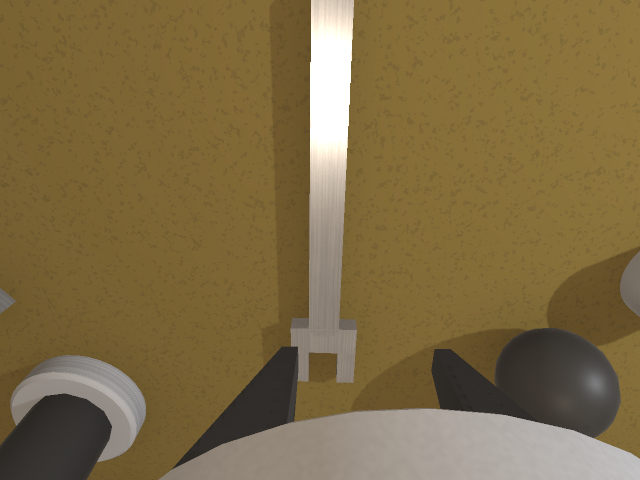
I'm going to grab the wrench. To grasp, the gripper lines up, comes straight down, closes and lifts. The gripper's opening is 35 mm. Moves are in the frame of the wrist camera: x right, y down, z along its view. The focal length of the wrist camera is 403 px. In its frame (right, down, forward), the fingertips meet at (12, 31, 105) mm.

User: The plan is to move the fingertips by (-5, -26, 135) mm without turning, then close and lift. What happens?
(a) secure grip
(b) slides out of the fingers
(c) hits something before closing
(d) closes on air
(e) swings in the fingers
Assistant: a

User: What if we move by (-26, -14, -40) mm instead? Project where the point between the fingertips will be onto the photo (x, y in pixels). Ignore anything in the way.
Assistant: (231, 346)

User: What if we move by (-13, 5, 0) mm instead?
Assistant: (313, 379)
